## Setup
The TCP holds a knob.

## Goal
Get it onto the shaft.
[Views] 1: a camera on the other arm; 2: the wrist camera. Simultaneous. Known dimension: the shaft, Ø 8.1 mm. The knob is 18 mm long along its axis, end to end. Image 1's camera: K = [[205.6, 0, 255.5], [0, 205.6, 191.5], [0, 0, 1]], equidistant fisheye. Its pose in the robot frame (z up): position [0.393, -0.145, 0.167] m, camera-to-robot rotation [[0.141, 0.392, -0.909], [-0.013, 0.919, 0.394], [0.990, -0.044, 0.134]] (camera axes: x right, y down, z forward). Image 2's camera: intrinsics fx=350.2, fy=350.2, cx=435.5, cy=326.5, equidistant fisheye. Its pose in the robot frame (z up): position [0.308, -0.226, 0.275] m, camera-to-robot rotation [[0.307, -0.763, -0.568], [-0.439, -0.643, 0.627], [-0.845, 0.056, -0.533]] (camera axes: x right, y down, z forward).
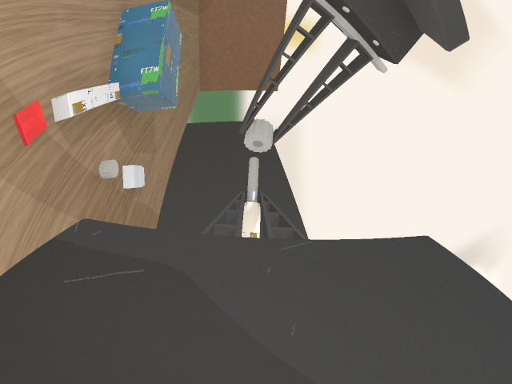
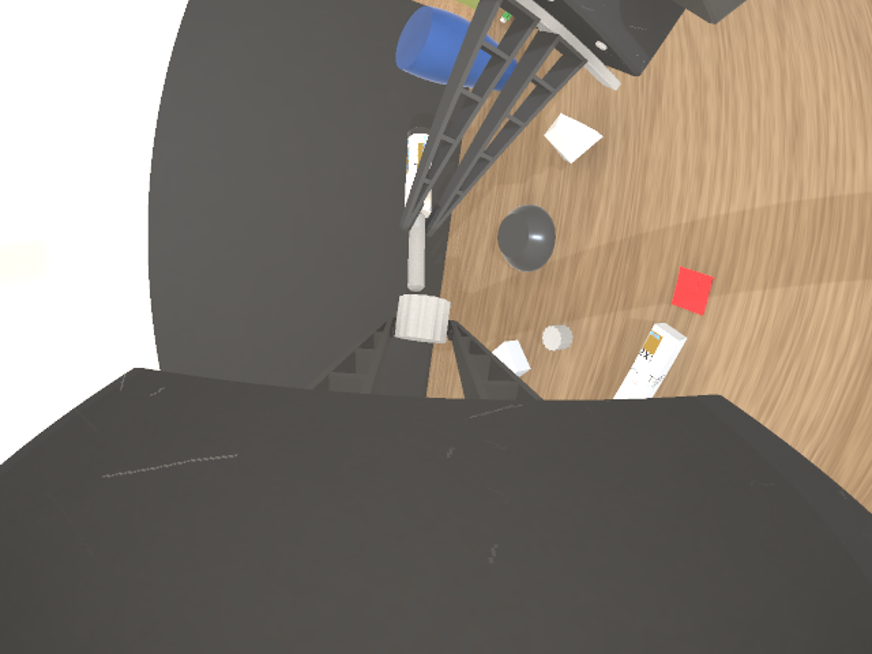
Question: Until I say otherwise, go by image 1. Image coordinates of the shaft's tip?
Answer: (254, 158)
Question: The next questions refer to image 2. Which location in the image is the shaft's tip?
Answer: (415, 290)
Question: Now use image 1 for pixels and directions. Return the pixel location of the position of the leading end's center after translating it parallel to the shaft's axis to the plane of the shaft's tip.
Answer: (257, 151)
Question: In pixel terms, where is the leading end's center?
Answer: (257, 143)
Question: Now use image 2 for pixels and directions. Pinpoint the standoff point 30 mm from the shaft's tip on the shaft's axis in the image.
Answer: (414, 351)
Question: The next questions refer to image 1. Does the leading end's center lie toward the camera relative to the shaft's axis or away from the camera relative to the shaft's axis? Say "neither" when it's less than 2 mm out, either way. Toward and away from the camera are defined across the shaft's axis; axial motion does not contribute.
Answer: toward
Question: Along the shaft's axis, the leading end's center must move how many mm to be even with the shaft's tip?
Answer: 7.2 mm
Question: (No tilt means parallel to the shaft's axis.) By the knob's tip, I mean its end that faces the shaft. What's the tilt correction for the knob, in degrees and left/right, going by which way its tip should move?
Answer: 5° right
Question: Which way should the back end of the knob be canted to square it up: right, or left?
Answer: It should be canted left.
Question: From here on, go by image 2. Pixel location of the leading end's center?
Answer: (425, 300)
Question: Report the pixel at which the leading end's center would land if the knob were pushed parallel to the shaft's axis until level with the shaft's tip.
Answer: (425, 284)
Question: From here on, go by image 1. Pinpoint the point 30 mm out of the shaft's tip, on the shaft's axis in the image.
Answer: (255, 131)
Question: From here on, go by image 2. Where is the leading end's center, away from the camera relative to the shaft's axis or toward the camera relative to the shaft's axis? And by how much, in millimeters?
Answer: toward, 11.1 mm
